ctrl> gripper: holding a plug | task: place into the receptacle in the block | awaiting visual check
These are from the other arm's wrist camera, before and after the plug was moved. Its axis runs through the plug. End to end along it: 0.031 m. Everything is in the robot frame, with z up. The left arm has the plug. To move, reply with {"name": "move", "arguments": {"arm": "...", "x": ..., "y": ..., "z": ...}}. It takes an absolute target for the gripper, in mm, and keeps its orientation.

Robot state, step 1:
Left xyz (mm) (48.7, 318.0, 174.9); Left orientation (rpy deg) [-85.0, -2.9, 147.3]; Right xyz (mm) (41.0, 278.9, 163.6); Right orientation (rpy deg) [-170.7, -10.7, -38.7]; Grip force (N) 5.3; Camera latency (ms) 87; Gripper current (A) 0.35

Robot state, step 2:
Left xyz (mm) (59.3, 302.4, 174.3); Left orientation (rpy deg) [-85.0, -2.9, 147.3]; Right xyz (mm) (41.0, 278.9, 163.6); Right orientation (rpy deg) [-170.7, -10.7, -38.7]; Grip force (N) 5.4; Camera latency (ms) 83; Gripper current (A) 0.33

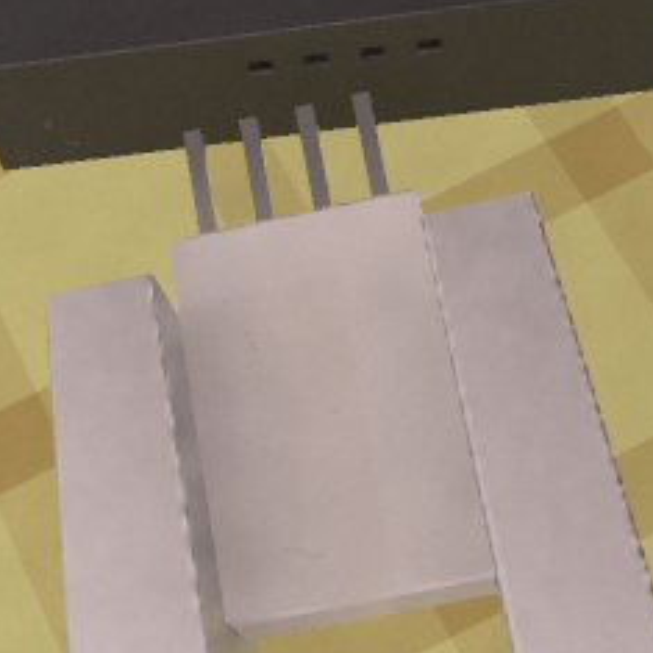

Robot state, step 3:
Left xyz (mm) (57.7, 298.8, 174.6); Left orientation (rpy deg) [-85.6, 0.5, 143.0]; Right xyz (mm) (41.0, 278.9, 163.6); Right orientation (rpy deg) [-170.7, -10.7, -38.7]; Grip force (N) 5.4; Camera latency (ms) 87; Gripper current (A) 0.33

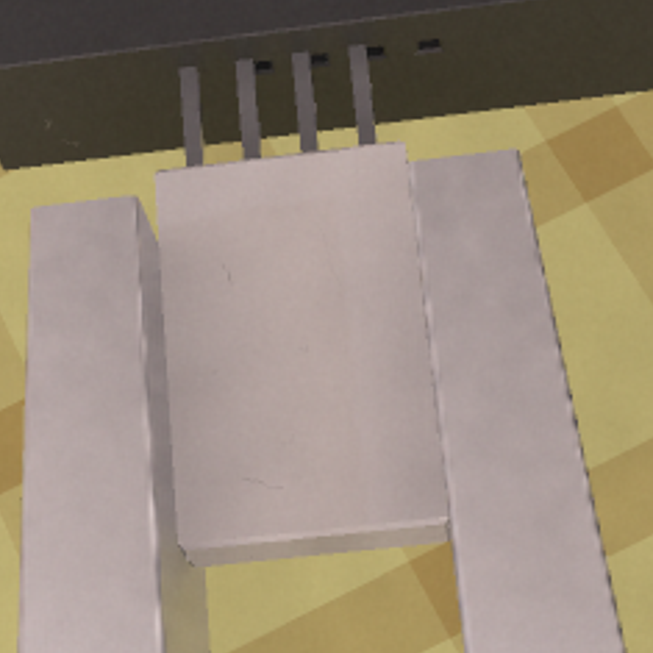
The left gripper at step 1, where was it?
(48.7, 318.0, 174.9)
